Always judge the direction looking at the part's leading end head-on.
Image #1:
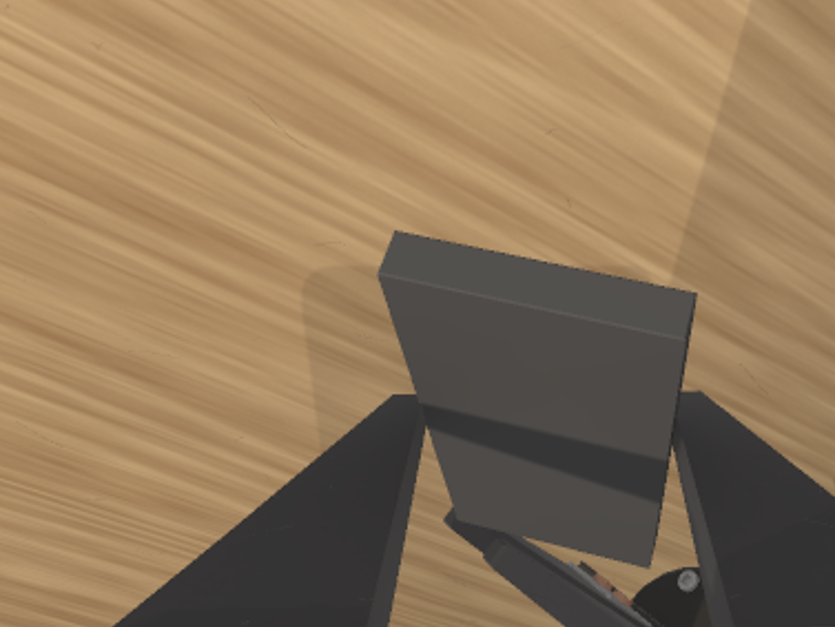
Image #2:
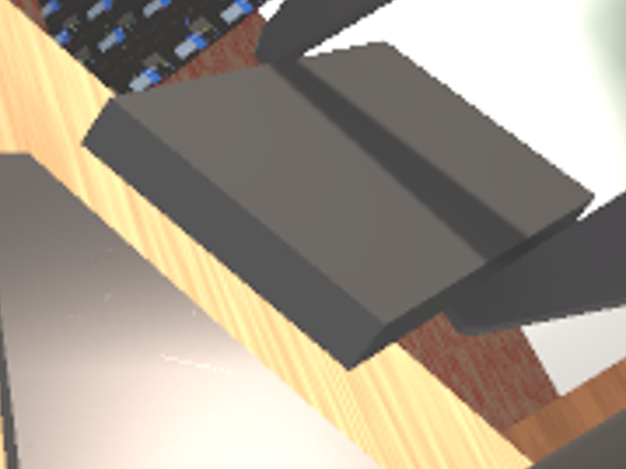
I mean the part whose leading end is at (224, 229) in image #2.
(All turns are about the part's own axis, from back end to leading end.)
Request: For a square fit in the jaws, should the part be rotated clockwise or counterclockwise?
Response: Clockwise

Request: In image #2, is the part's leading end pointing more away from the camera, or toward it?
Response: Toward
